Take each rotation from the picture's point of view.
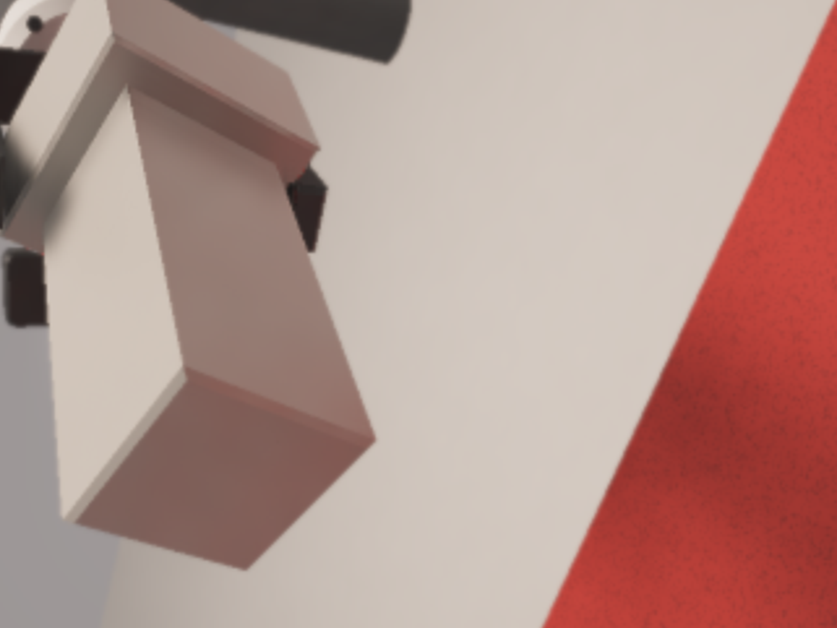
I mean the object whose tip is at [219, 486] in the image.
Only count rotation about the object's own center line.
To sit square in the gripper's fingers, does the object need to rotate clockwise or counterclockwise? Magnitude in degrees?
22 deg counterclockwise

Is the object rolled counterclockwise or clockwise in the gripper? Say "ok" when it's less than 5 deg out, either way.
Clockwise
